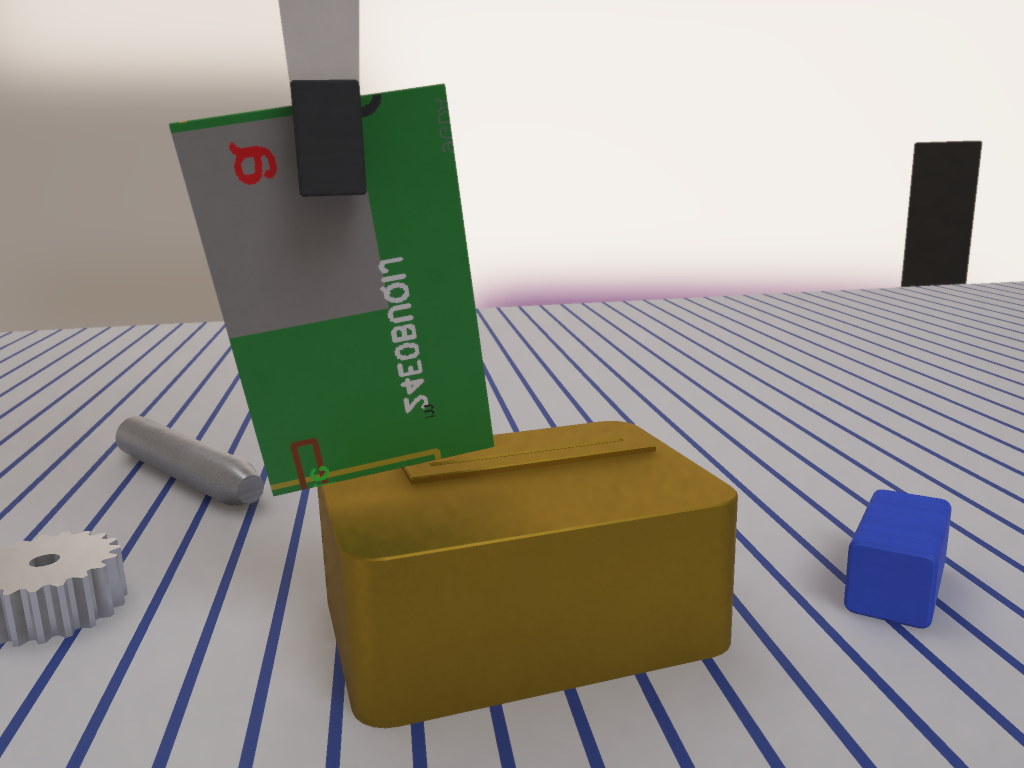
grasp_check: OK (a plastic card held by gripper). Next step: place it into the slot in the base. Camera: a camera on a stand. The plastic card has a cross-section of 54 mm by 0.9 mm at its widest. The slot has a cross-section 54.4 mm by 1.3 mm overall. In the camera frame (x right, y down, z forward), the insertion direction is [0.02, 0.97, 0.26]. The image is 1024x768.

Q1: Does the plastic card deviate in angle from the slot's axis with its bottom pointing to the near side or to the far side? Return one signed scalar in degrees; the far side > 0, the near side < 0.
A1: 11
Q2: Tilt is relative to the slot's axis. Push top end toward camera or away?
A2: away
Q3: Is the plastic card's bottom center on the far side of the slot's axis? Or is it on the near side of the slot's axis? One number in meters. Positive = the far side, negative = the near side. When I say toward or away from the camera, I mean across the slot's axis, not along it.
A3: -0.024
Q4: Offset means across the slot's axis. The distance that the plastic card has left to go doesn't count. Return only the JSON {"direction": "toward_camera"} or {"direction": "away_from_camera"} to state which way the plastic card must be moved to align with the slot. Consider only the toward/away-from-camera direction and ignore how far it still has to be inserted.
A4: {"direction": "away_from_camera"}
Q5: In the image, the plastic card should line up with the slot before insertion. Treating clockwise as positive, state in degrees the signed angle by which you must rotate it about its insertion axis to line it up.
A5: -4°
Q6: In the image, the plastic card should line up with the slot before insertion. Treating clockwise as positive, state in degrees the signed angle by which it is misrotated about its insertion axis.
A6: +4°
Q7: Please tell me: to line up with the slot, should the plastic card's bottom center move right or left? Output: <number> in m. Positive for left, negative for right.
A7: -0.037
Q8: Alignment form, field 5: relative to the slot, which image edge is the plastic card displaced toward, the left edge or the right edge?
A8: Left edge
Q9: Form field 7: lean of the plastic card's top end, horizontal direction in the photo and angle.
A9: Left, 6°
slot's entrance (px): (529, 451)
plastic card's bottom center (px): (386, 470)
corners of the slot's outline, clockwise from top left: (435, 463), (616, 439), (618, 440), (436, 464)
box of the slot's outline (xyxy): [435, 439, 618, 464]
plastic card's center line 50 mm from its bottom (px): (346, 275)
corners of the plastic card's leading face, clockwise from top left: (279, 493), (488, 446), (489, 448), (279, 495)
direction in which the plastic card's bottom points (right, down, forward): [0.11, 0.89, 0.45]
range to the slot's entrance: 23.3 cm
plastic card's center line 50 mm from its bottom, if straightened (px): (372, 263)
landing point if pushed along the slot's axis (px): (387, 490)
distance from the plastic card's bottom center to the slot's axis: 0.044 m
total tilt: 13 deg
